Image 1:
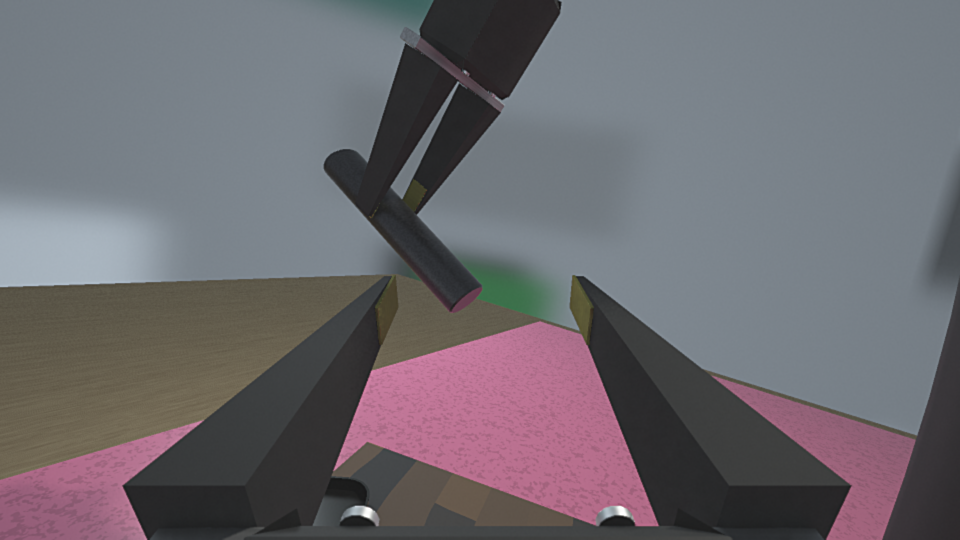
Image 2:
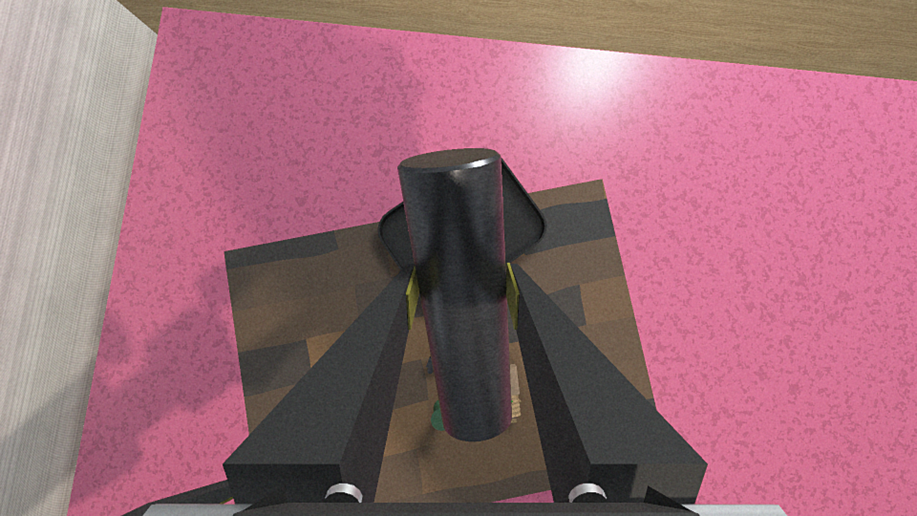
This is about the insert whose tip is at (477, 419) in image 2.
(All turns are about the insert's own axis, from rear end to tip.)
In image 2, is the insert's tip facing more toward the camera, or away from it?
away

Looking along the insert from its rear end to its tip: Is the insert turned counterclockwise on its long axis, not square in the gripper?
yes

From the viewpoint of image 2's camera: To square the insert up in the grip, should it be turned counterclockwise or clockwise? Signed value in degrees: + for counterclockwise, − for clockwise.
-6
